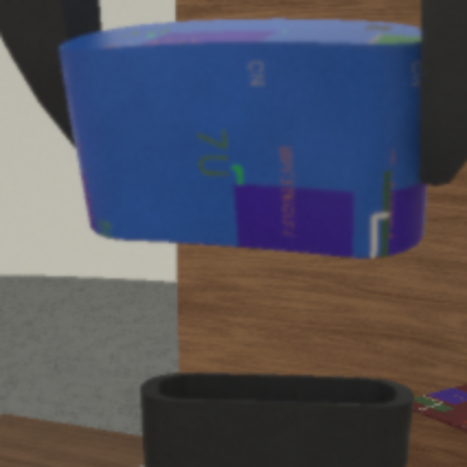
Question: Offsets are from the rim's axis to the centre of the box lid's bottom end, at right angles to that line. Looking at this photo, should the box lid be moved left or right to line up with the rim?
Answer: It should be moved right.

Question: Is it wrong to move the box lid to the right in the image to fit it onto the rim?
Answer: No

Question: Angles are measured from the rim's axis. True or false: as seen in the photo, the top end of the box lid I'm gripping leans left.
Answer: True

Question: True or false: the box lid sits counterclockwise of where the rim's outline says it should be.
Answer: False.

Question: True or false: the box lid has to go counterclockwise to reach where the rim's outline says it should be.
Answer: True.

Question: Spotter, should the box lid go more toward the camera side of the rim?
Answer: No

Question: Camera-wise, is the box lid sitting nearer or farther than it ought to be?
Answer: nearer

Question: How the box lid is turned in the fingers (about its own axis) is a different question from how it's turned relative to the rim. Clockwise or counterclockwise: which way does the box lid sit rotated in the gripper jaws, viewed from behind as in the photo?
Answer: Counterclockwise

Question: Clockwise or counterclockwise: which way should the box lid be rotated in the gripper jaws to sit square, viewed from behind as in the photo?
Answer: Clockwise

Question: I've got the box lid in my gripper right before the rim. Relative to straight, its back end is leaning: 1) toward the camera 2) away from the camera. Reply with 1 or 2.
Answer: 1
